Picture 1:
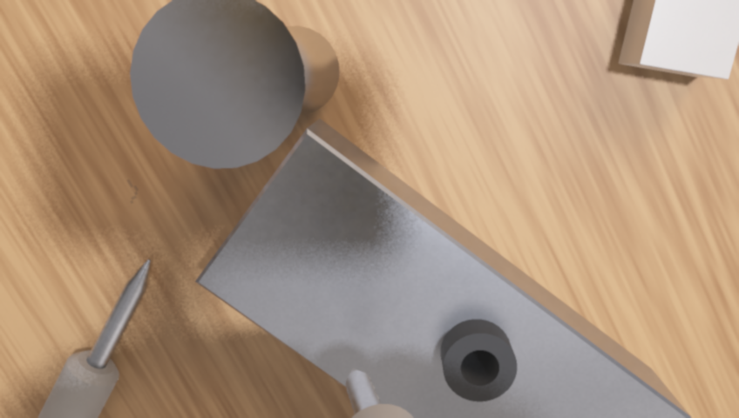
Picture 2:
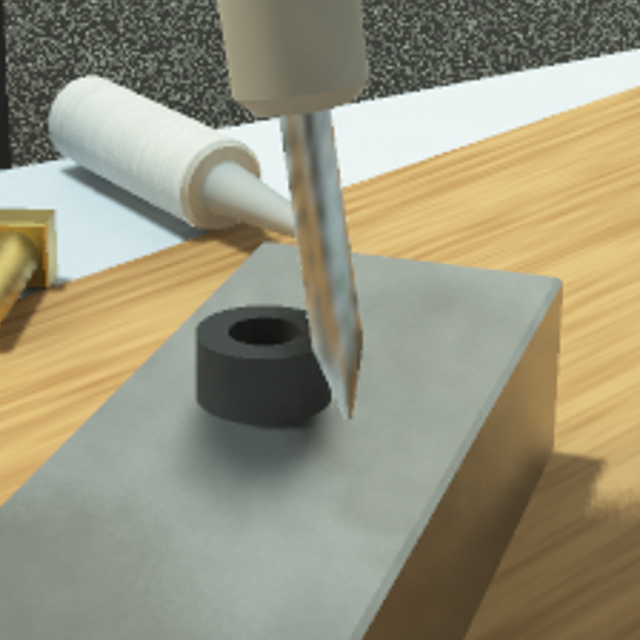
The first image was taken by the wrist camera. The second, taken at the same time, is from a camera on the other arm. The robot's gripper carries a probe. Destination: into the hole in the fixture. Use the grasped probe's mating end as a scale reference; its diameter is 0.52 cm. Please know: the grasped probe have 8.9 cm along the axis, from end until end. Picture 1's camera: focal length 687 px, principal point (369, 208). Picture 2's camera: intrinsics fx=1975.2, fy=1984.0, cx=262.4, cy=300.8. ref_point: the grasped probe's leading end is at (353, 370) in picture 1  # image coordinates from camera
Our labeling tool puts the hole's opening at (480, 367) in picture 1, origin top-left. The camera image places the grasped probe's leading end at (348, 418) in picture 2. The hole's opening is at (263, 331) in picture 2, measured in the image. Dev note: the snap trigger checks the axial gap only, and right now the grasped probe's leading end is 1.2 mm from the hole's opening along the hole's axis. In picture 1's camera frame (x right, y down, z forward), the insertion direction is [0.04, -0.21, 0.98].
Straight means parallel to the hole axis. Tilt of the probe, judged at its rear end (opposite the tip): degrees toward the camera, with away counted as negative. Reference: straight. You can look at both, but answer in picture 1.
4°
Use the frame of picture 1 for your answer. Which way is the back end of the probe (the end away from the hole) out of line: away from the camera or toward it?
Toward it
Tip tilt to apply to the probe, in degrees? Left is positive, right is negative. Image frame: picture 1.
-11°
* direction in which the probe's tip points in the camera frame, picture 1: [-0.16, -0.12, 0.98]
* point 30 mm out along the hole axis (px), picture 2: (263, 76)
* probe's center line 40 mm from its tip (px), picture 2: (292, 27)
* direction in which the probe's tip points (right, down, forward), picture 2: [0.15, 0.96, 0.22]
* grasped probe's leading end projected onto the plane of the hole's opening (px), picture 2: (348, 428)
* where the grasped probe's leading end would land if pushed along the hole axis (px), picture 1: (353, 367)
